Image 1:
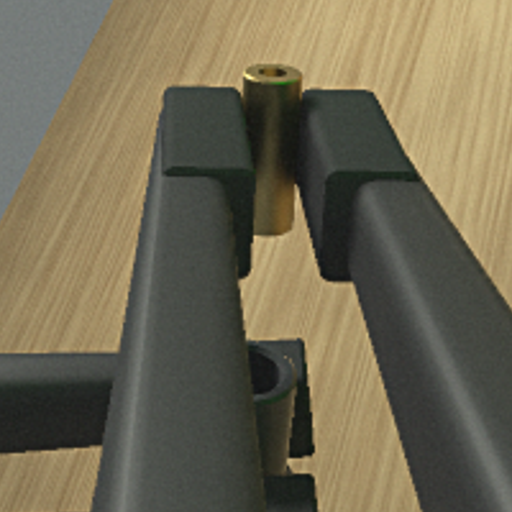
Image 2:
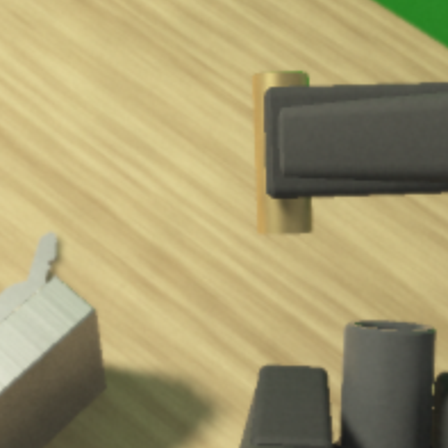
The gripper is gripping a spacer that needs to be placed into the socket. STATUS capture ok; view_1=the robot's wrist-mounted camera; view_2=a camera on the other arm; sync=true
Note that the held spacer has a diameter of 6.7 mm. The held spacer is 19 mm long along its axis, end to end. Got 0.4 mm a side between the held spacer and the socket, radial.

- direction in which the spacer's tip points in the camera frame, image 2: [0.03, 0.99, 0.13]
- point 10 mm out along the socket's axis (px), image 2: (394, 242)
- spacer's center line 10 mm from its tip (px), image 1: (269, 144)
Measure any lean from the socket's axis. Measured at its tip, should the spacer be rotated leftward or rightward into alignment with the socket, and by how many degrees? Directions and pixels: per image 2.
Leftward, 4°
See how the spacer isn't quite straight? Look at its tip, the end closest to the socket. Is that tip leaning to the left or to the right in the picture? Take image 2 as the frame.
Right
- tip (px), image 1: (264, 223)
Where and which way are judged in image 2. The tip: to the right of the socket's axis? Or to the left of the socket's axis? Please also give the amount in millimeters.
left, 13.2 mm
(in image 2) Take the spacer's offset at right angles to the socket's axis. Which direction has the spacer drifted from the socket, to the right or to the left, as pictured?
It has drifted to the left.
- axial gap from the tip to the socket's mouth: 10.6 mm
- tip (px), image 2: (285, 232)
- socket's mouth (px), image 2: (390, 325)
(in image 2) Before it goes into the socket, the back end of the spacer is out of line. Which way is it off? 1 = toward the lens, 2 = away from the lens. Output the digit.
1
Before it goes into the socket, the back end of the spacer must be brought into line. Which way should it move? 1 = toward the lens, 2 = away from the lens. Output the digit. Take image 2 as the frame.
2
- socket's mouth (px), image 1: (246, 368)
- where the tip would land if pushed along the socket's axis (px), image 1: (257, 299)
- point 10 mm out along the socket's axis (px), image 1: (254, 291)
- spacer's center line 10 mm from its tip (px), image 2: (282, 149)
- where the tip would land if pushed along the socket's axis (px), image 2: (281, 319)
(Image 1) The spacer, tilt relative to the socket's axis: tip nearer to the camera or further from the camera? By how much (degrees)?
nearer, 4°
